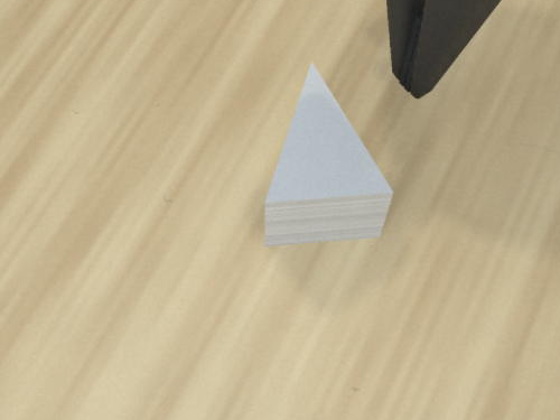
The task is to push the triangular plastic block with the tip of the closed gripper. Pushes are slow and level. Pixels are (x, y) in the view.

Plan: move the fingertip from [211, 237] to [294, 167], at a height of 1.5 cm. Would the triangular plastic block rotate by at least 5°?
No.
